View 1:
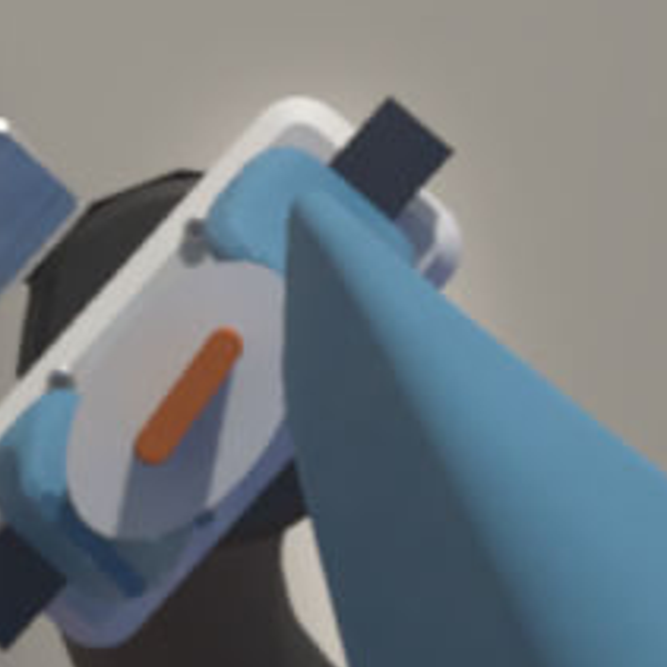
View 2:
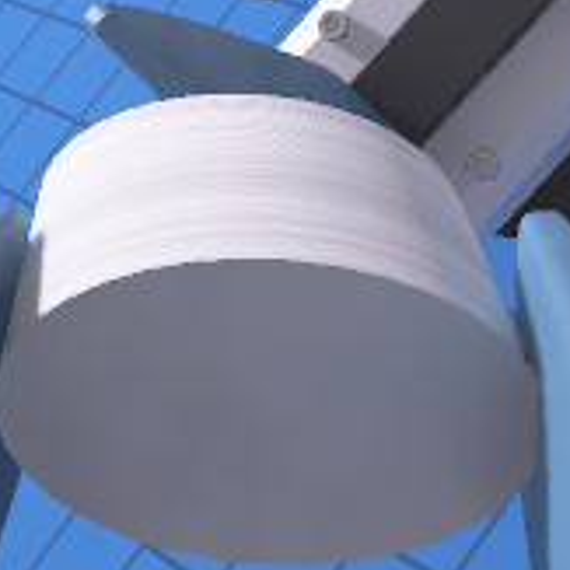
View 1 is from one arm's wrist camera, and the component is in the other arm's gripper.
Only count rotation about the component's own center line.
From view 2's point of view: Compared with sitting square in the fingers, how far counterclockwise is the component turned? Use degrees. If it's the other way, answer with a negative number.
-6
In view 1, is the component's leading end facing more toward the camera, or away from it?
Toward
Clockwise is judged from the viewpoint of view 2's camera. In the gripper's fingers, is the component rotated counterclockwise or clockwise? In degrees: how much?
6° clockwise
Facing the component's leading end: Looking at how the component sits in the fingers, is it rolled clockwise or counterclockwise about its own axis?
Counterclockwise
